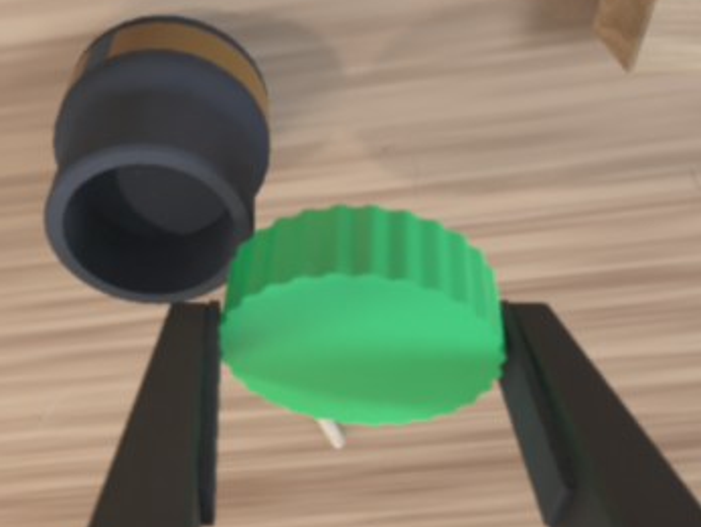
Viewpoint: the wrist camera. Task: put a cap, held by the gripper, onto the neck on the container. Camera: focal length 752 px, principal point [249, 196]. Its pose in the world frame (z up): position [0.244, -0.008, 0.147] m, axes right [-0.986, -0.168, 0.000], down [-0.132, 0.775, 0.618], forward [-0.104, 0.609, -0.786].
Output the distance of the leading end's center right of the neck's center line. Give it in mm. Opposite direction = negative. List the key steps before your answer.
Leading end at [358, 292], neck at [149, 233]
Gap along the axis ≈ 13.6 mm
Pushed straight on, it lands at [350, 239]
Its miss has a component of 200.9 px right
Scale that way ≈ 5.48 px/mm
Offset = 200.9 / 5.48 = 36.7 mm
So: +36.7
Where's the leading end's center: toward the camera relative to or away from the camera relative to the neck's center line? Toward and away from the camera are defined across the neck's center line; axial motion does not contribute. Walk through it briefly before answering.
Leading end at [358, 292], neck at [149, 233]
Gap along the axis ≈ 13.6 mm
Pushed straight on, it lands at [350, 239]
Its miss has a component of 5.4 px away from the camera
Scale that way ≈ 4.13 px/mm
Offset = 5.4 / 4.13 = 1.3 mm
So: Away
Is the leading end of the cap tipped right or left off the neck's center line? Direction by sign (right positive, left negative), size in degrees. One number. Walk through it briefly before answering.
Leading end at [358, 292]
10 mm back along its center line: [356, 343]
If it were straight, that would be at [366, 338]
The difference has a component of 8.2 px left
At about 6.29 px/mm, that's 8.2 / 6.29 = 1.3 mm
Its back end leans asin(1.3 / 10) = 7° that way, so its leading end points right
So: +7
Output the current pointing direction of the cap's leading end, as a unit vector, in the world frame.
[-0.10, -0.18, -0.98]
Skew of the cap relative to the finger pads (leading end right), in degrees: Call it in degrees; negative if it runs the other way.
+7
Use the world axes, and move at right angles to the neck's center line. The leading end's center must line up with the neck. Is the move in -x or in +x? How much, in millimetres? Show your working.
Move right ≈ -36.6 mm, along [-0.99, -0.17, 0.00]
Move away from the camera ≈ -1.3 mm, along [-0.17, 0.99, 0.00]
x: -36.6 × -0.99 + -1.3 × -0.17 = 36.5 mm
So: +x, 36.5 mm
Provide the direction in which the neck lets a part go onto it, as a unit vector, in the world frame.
[0.00, 0.00, -1.00]
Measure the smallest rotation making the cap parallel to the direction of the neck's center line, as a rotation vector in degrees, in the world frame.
[10, -6, 0]
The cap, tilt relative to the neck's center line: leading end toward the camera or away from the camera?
Toward
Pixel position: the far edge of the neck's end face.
[157, 304]
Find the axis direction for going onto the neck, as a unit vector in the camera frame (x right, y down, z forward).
[0.00, -0.62, 0.79]
